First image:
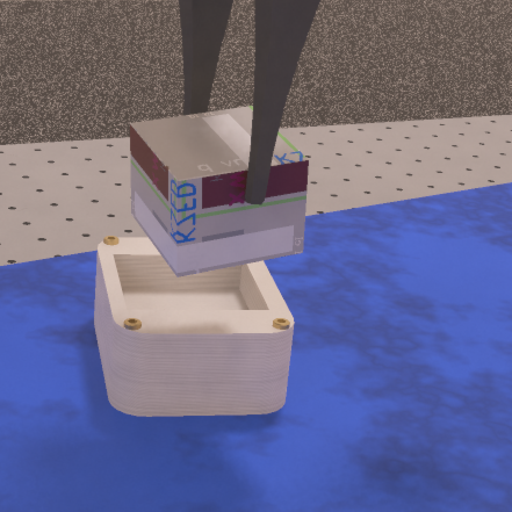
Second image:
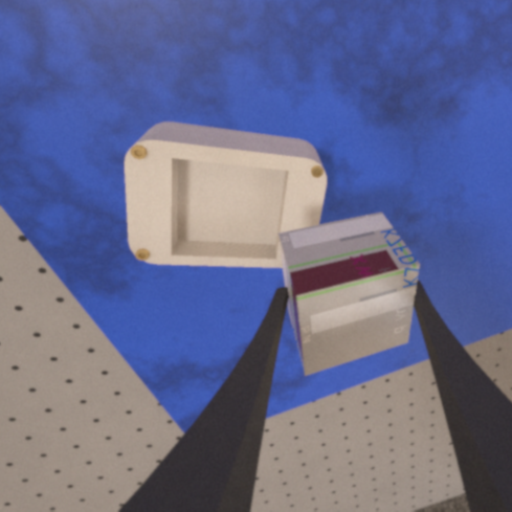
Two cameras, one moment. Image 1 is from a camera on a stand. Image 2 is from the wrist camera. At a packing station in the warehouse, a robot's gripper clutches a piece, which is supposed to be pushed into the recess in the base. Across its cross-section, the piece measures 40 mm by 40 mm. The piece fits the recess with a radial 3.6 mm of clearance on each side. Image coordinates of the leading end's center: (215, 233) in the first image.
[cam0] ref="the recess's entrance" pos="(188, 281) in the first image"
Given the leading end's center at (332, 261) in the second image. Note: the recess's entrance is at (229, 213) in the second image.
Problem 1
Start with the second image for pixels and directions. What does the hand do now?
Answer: Tilt the piece's rear end 7° left and 6° to the near side, pivoting on its leading end. Twist it 13° clockwise, as seen from its rear end. Shift the piece 41.3 mm left and 8.1 mm to the near side. Then push it straight in.
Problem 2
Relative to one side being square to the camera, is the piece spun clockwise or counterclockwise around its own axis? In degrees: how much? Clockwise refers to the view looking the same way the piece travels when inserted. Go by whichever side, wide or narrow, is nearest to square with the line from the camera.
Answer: Clockwise, 17°
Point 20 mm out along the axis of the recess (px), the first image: (192, 226)
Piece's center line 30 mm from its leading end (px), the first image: (217, 144)
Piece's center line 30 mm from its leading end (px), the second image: (358, 319)
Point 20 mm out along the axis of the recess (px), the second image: (225, 237)
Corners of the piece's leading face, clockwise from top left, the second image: (277, 232), (381, 211), (376, 284), (287, 308)
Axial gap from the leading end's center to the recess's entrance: 33.8 mm
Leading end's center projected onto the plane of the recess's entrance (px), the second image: (320, 220)
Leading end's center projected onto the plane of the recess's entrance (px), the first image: (206, 334)
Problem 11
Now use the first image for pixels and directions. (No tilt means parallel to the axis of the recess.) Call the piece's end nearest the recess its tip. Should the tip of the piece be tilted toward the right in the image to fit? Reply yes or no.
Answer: no
